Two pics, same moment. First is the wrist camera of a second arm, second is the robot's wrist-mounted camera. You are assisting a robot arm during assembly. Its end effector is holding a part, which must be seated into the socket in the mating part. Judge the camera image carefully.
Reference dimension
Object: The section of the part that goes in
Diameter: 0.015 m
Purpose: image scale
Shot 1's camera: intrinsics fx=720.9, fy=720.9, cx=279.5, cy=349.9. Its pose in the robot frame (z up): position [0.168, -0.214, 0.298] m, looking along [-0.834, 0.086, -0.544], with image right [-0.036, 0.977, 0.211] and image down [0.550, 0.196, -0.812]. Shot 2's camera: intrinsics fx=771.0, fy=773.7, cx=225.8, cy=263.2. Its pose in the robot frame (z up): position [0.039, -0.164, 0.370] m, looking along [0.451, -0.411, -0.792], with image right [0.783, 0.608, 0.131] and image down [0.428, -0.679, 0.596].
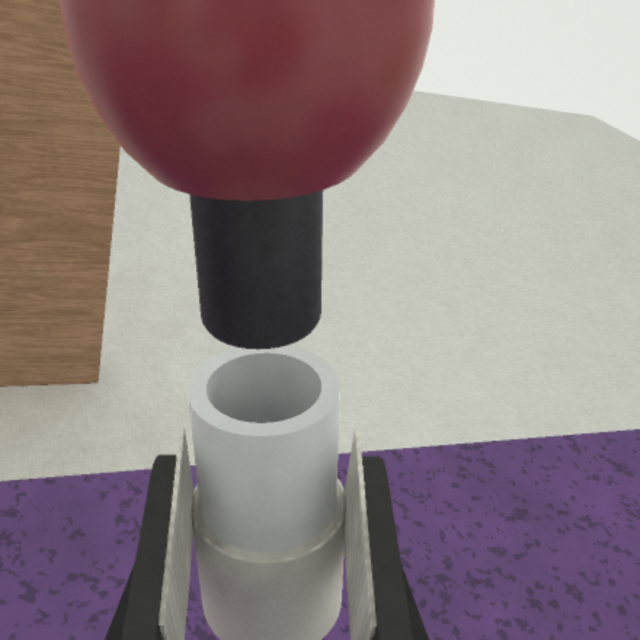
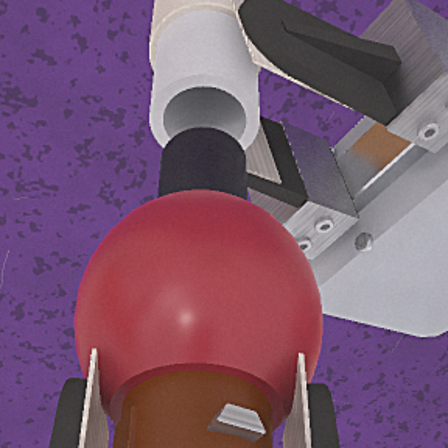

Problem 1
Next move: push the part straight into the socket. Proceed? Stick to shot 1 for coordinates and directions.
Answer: Yes. It's lined up and straight, so slide it straight in.
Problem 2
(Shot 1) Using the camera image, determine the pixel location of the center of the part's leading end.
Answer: [261, 317]
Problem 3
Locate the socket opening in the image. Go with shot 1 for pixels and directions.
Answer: [263, 385]
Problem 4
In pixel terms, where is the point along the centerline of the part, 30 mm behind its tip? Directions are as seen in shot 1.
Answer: [251, 68]
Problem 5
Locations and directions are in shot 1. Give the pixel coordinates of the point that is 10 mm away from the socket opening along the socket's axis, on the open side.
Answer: [261, 322]
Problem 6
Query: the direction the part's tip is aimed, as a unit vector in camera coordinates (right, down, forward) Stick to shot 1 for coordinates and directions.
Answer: [0.02, 0.83, 0.56]
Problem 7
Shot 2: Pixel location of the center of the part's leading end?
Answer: [203, 159]
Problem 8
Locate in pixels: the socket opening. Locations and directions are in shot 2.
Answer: [204, 121]
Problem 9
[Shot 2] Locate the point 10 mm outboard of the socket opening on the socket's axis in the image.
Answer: [203, 156]
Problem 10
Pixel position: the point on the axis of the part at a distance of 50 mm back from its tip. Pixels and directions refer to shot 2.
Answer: [197, 405]
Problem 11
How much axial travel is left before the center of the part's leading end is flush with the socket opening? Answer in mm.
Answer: 10.8 mm
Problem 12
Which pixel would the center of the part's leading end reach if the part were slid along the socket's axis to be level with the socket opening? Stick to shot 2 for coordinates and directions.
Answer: [204, 121]
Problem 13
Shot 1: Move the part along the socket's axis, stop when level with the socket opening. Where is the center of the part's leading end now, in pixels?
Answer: [263, 385]
